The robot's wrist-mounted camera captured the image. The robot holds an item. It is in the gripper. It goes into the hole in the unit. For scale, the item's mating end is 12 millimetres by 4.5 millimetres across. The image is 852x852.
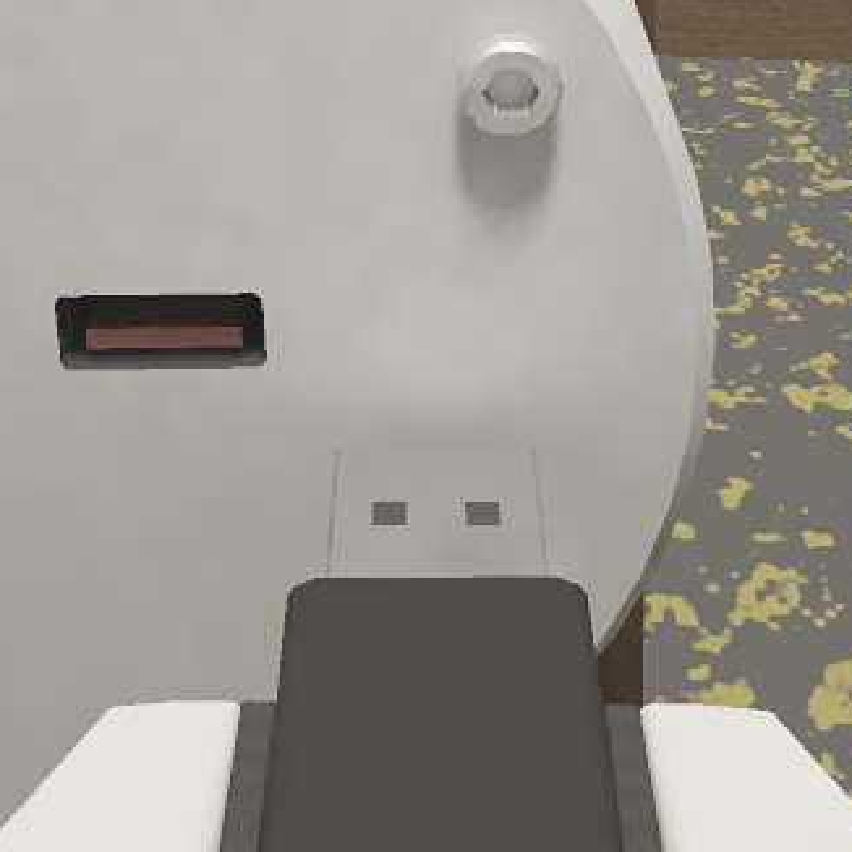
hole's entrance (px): [160, 332]
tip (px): [435, 475]
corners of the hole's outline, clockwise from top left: [53, 296], [262, 292], [267, 367], [61, 370]
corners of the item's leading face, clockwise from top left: [334, 445], [535, 444], [533, 504], [336, 505]
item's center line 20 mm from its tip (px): [439, 765]
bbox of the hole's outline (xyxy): [53, 292, 267, 370]
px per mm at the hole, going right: 16.5
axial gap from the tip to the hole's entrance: 2.7 mm
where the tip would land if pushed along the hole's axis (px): [435, 446]

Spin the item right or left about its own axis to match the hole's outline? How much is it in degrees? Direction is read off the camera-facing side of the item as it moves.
left, 1°

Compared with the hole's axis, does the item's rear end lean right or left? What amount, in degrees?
right, 1°

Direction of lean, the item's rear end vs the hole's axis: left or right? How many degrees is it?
right, 1°

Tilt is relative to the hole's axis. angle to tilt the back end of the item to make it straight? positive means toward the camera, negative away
+4°

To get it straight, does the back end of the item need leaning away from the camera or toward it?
Toward the camera

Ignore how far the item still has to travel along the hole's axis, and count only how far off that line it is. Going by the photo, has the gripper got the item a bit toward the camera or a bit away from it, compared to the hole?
A bit away from the camera, 5.4 mm.

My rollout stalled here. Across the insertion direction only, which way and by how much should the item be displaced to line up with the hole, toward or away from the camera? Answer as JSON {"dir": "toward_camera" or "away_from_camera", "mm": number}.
{"dir": "toward_camera", "mm": 5.4}

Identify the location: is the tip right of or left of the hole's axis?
right

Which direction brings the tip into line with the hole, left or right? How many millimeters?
left, 17.7 mm
